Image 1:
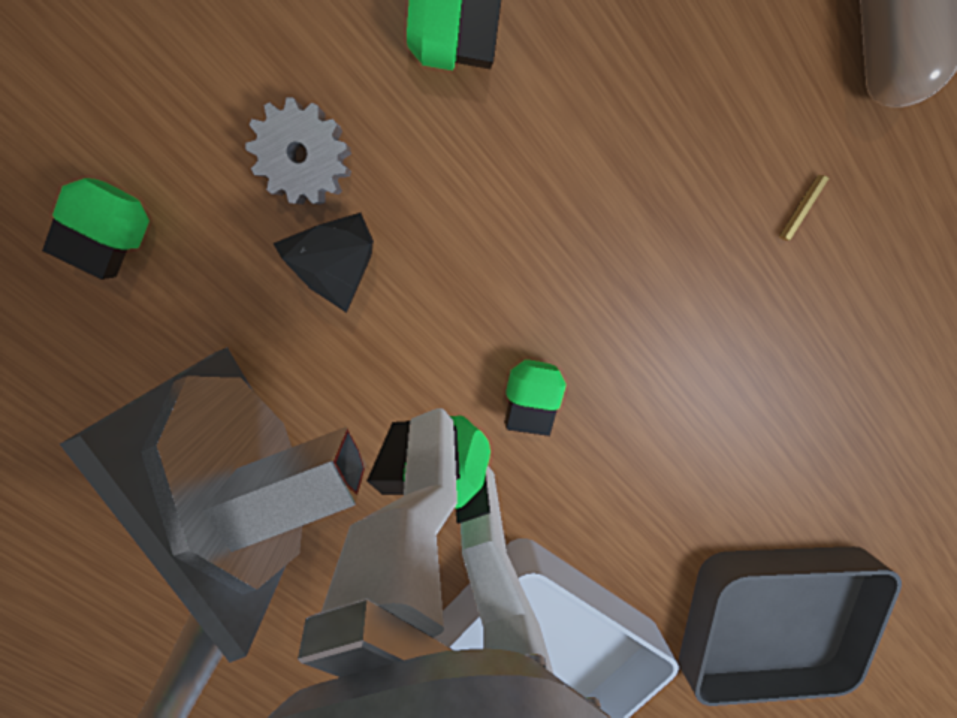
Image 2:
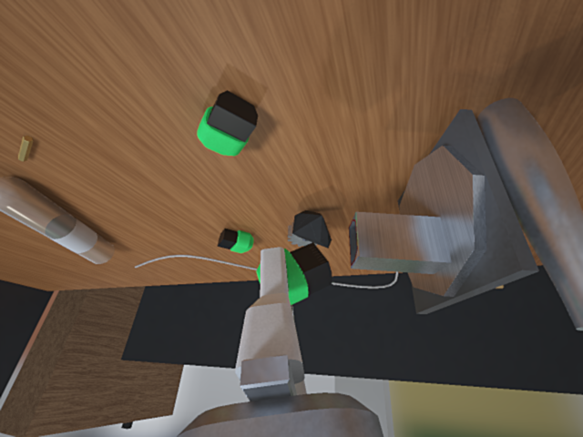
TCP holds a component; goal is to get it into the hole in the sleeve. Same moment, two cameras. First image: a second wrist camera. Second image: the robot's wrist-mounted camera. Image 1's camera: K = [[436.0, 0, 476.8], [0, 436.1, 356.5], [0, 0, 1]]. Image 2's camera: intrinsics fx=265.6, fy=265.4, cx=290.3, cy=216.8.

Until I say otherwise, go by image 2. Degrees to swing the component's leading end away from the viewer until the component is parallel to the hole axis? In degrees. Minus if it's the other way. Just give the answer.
-15
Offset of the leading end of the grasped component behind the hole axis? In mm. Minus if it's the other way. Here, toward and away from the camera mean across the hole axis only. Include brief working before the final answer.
Image 2: leading end at (321, 260), hole at (353, 240)
Image 1: leading end at (391, 461), hole at (351, 463)
Let g be the gap along the axis, d the offset away from image 2's camera, and s the offset downward in image 2
s ≈ 11.5 mm
In image 2 it looks 15.4 mm out along the axis: 0.97 g + 0.22 d - 0.01 s = 15.4
In image 1 it looks 4.2 mm across the axis (down is positive): -1.0 d + 0.03 s = 4.2
Solving: g = 16.9 mm, d = -3.9 mm
=> -3.9
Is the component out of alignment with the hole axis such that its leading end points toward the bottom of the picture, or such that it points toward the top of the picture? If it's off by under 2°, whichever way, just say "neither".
Up
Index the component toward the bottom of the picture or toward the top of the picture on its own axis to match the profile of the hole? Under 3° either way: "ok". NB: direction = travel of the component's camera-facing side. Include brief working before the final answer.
Across its leading end, its midline runs from (311, 247) to (332, 275)
Matched to the hole, that would run from (311, 243) to (331, 279)
So it's rolled about 22° toward the top of the picture
=> Down
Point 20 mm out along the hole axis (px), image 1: (403, 442)
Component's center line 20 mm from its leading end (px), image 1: (442, 460)
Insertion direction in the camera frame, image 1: [-0.93, 0.36, 0.02]
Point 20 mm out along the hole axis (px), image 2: (315, 237)
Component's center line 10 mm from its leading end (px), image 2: (303, 268)
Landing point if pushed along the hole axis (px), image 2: (353, 262)
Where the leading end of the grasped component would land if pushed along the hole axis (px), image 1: (343, 480)
